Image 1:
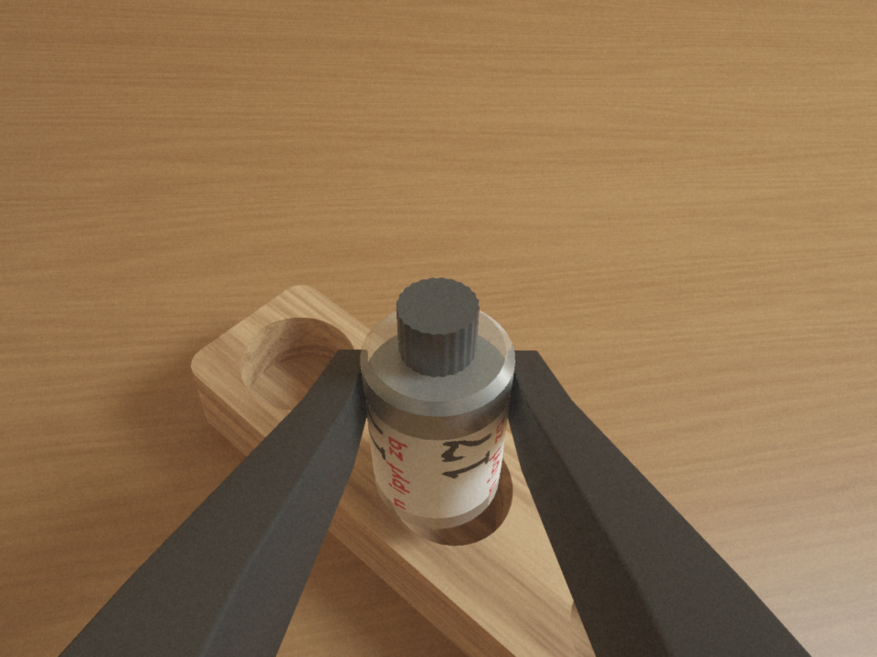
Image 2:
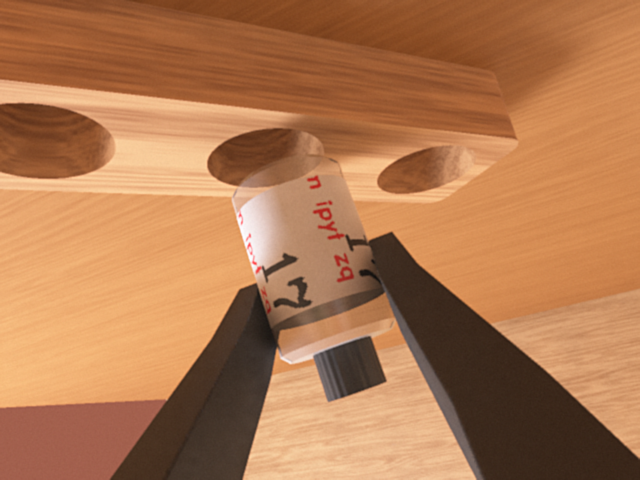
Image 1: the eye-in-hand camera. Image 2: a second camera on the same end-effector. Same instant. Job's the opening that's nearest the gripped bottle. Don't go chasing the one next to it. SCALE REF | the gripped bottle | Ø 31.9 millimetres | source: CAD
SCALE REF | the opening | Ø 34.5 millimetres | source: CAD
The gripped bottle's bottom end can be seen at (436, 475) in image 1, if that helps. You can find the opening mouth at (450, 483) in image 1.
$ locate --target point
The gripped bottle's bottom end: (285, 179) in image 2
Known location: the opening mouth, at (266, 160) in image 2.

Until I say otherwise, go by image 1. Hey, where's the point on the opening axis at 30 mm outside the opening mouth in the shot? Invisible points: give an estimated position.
(470, 428)
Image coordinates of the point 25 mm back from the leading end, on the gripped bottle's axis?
(437, 417)
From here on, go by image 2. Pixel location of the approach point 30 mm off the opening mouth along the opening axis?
(281, 256)
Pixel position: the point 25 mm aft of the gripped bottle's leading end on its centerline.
(312, 261)
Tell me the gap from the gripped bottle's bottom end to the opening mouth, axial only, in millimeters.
9
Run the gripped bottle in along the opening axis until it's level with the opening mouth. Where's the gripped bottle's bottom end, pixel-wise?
(280, 153)
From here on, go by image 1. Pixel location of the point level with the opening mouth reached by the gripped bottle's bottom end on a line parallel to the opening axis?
(432, 489)
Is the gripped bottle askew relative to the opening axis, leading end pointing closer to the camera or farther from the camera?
Closer
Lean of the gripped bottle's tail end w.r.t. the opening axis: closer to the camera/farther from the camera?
Farther
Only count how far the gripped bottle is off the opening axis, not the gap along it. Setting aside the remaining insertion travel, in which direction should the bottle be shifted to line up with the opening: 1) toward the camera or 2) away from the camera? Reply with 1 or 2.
2
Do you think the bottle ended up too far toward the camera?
Yes
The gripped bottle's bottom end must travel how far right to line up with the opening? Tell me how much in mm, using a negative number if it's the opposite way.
4
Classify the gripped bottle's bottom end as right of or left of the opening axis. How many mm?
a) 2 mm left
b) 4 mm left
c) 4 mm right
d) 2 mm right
b
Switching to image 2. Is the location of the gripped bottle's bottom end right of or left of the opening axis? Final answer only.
Right
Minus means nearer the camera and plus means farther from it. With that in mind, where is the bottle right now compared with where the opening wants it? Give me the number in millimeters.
-3 mm
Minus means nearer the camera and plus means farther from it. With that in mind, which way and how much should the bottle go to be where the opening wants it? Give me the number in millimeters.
+3 mm
